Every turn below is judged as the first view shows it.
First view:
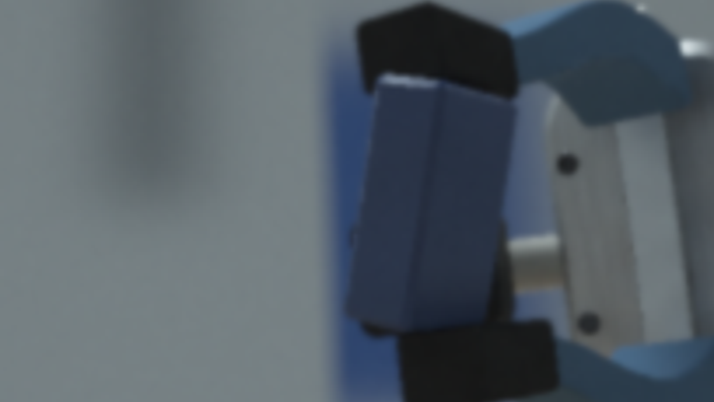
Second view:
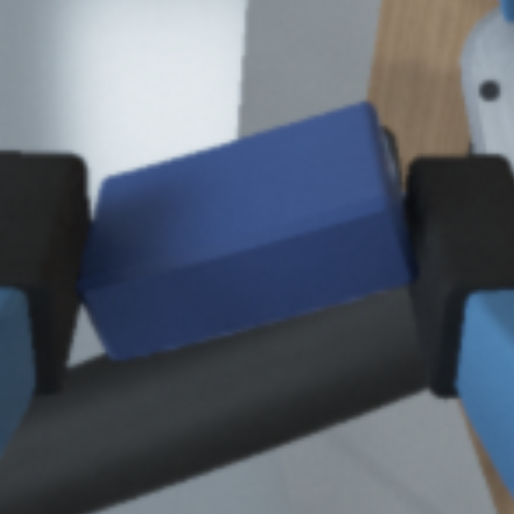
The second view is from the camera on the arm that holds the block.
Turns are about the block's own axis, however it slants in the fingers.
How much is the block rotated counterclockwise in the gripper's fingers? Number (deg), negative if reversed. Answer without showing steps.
-19
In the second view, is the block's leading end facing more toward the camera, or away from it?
Away
